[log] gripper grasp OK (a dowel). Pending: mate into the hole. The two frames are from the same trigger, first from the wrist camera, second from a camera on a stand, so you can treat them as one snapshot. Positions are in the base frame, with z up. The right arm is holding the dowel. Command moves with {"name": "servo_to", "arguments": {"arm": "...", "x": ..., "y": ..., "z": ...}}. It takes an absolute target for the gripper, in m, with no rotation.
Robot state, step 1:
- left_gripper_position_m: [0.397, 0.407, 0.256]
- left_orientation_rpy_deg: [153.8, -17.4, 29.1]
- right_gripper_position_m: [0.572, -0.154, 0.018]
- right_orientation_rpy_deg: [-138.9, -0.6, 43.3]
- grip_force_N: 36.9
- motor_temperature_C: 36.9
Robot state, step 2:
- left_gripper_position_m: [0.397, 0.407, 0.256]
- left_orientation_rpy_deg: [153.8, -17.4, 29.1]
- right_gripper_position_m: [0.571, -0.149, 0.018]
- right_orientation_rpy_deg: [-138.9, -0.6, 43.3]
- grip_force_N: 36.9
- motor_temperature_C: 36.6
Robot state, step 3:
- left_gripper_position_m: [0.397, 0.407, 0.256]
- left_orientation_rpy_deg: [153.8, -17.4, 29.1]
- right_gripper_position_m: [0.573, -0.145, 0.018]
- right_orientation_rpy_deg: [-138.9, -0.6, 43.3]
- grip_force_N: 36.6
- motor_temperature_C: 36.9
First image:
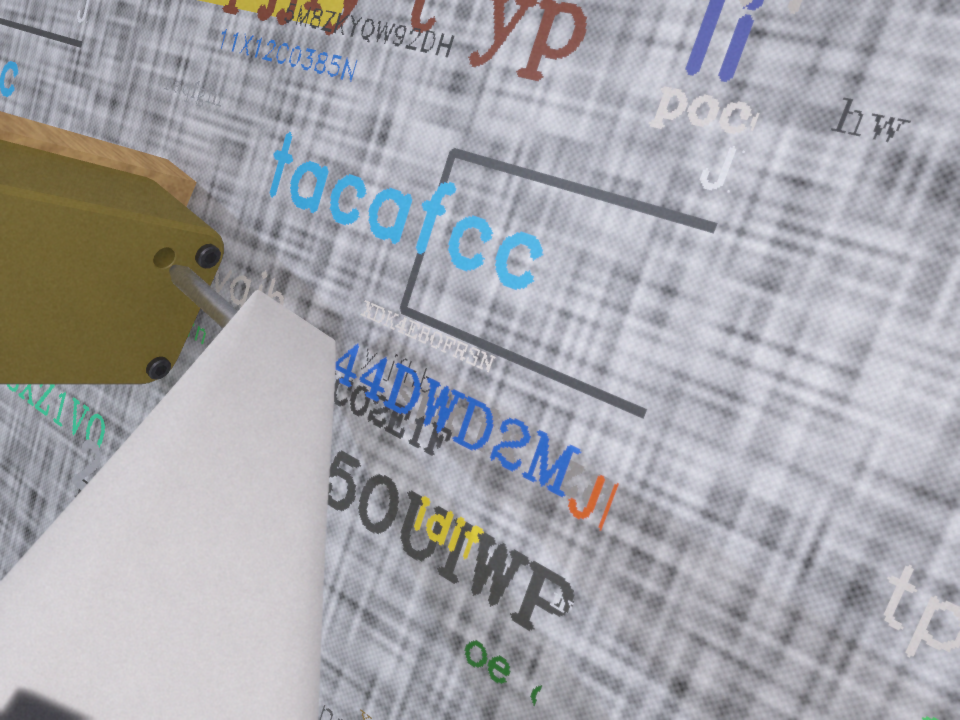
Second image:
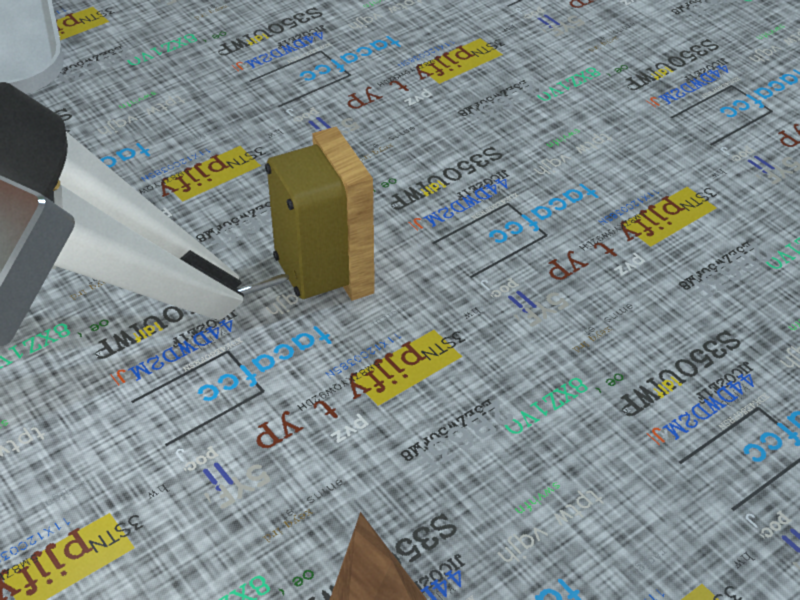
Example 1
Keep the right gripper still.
{"name": "servo_to", "arguments": {"arm": "right", "x": 0.573, "y": -0.145, "z": 0.018}}

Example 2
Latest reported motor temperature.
36.9 C
